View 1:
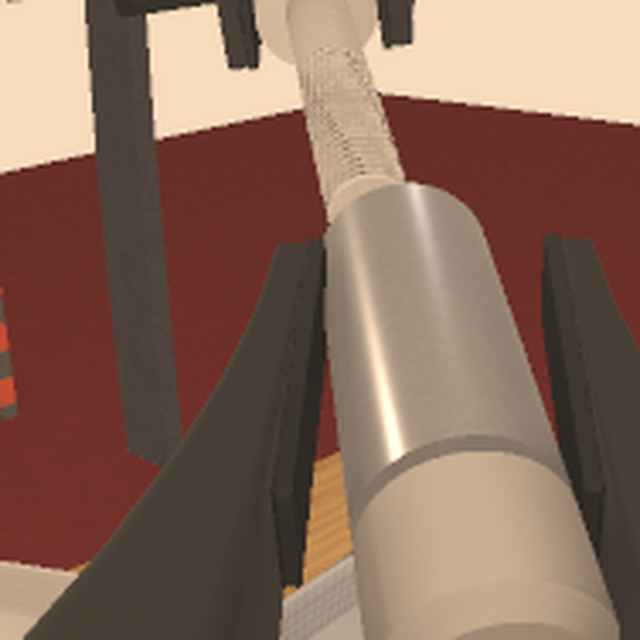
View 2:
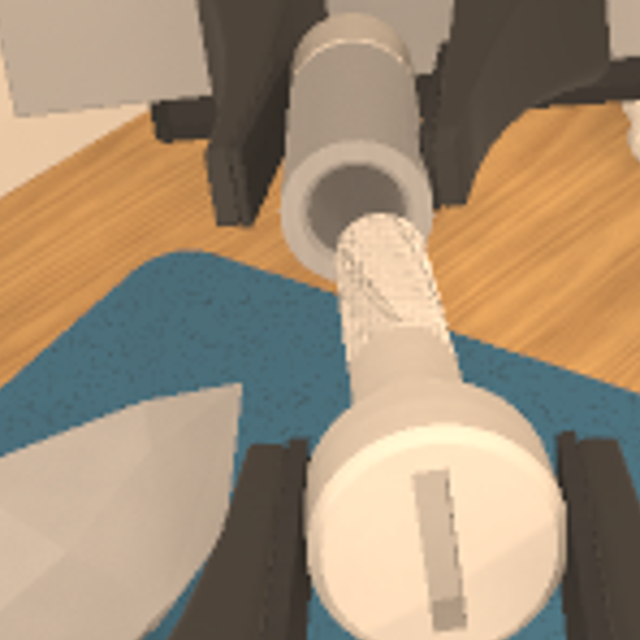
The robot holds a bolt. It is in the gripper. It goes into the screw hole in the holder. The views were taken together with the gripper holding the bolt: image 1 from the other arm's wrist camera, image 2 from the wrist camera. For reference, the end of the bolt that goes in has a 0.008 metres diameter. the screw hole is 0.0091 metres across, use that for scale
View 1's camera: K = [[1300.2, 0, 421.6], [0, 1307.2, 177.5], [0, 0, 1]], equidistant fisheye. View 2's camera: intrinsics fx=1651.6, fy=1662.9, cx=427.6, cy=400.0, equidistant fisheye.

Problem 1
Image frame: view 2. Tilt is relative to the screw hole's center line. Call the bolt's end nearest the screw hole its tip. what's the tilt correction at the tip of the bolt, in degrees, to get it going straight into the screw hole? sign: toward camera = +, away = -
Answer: +4°

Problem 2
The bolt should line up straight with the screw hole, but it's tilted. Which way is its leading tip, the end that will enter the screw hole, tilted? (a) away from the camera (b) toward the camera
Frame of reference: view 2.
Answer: a

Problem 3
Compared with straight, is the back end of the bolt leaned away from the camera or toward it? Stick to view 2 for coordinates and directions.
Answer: Toward the camera

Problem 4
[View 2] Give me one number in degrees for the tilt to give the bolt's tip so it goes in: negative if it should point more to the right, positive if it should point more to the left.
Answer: -2°

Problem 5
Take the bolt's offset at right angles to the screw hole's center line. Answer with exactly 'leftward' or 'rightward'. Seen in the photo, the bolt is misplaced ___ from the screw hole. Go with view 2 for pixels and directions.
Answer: rightward
